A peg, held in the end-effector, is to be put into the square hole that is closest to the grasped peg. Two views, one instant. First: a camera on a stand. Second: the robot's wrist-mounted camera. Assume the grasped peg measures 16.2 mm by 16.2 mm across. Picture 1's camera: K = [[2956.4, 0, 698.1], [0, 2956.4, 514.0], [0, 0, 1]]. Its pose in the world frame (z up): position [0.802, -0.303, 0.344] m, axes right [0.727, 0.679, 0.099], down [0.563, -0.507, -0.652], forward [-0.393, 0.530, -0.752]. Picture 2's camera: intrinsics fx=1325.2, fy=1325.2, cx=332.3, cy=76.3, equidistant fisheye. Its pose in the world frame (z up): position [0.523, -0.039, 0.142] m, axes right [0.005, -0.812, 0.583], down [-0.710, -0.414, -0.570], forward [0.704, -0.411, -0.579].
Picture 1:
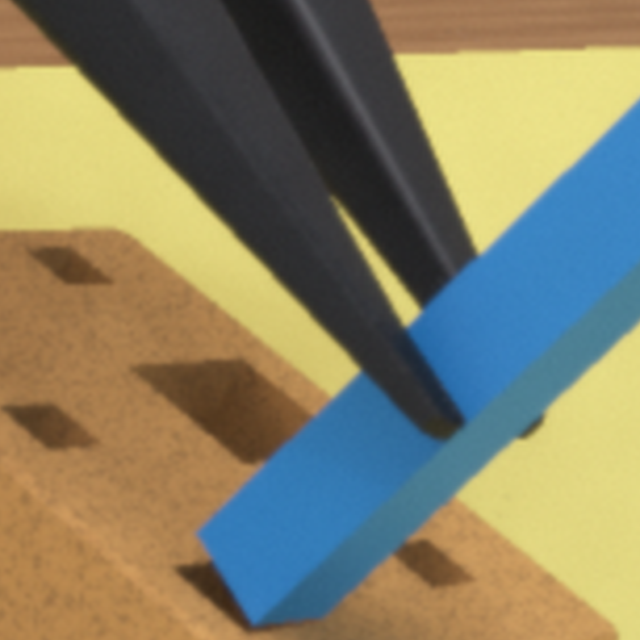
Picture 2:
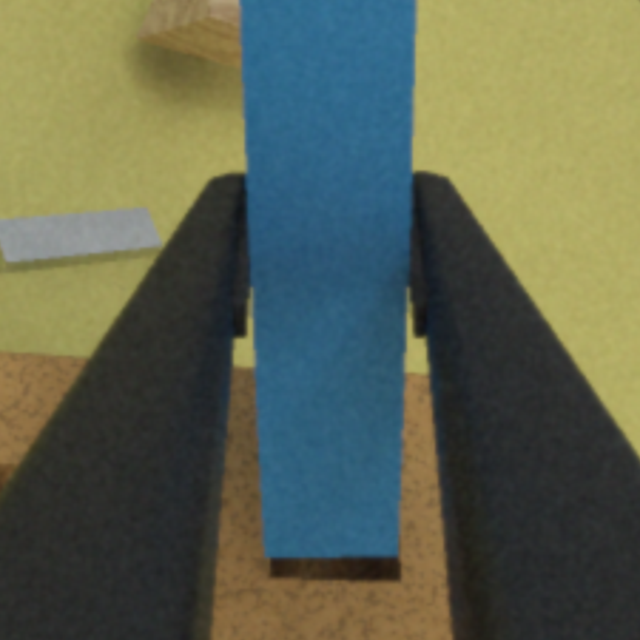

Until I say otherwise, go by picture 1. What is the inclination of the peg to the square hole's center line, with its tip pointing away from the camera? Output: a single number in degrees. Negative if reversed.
7
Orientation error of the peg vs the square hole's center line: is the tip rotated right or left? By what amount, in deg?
18 deg left
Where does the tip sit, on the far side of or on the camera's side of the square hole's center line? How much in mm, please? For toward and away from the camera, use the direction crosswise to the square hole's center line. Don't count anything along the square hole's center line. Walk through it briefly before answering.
Picture 1: tip at (260, 575), square hole at (246, 594)
Picture 2: tip at (330, 510), square hole at (335, 522)
Let g be the gap along the axis, d the offset away from picture 1's camera, and s the offset to the right in picture 1
s ≈ 0.6 mm
In picture 1 it looks 3.2 mm out along the axis: 0.9 g + 0.44 d = 3.2
In picture 2 it looks 1.5 mm out along the axis: 0.43 g - 0.58 d + 0.68 s = 1.5
Solving: g = 3.3 mm, d = 0.6 mm
=> 0.6 mm to the far side
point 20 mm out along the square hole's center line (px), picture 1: (302, 477)
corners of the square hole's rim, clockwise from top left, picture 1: (169, 567), (246, 555), (322, 621), (247, 635)
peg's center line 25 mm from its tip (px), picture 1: (373, 467)
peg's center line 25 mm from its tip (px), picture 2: (330, 358)
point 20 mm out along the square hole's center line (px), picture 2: (347, 449)
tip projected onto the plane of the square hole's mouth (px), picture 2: (329, 521)
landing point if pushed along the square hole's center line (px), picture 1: (251, 594)
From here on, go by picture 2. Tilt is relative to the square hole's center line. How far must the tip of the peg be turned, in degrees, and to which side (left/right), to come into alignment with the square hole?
6 degrees, left
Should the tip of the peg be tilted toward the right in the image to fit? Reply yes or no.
no
